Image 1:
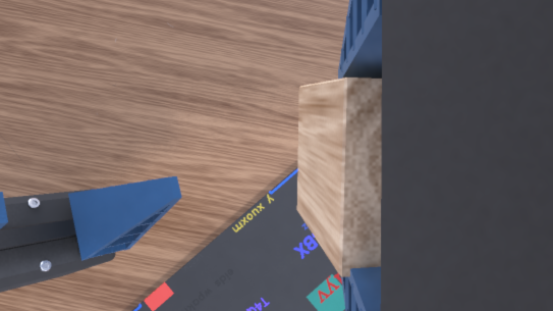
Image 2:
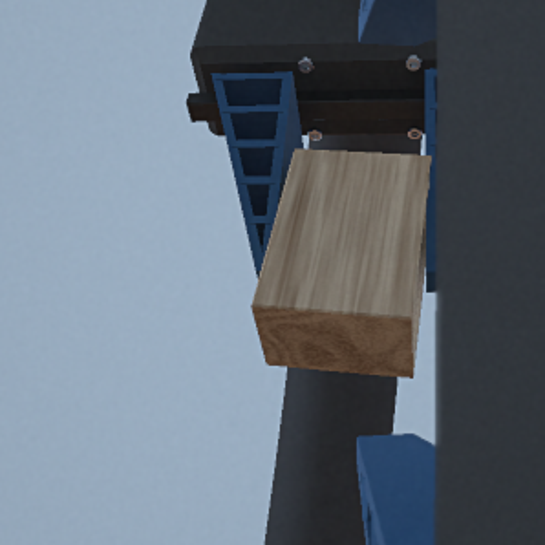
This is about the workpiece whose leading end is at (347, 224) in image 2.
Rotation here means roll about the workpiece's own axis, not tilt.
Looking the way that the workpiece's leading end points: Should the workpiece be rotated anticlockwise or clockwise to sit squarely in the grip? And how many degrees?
Clockwise, 5°
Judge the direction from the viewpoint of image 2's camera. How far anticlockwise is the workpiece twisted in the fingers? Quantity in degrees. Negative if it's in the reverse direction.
-5
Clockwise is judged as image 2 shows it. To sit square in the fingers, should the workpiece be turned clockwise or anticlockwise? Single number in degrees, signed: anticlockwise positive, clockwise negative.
5
